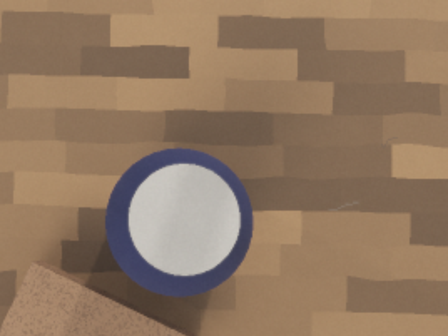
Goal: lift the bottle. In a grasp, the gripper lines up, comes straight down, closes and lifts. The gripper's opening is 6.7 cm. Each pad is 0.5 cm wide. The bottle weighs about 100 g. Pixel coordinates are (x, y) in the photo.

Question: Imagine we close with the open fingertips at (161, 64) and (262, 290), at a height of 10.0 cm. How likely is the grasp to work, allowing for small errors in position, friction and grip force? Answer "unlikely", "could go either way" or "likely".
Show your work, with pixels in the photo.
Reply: Way in: clear.
The fingers overlap it by 1.7 cm from their tips.
They only catch its edge, so the first finger pushes it aside.
Answer: unlikely
